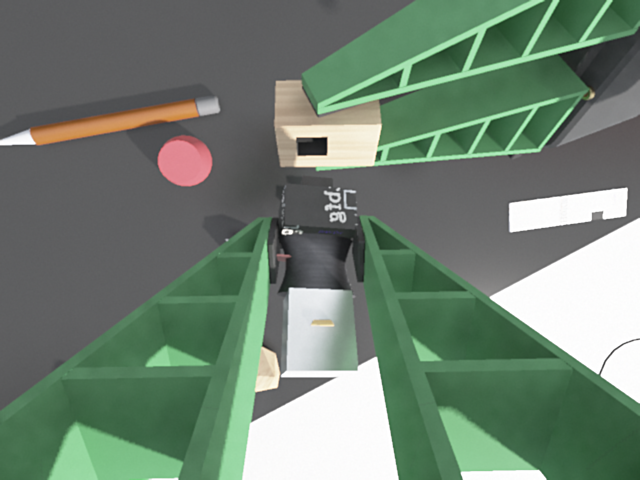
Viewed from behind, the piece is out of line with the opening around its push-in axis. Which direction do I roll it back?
Counterclockwise

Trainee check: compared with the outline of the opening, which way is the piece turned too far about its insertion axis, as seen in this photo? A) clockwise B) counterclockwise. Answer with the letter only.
A

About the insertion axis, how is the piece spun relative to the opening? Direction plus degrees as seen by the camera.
CW 12°

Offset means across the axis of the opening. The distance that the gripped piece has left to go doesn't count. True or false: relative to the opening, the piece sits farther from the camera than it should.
True

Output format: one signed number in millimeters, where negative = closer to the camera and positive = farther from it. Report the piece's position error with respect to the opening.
2

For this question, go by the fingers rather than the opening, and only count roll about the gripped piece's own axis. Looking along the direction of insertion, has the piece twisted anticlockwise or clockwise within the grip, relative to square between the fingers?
clockwise

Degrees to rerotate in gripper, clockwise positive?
-12°

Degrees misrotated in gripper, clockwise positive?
+12°
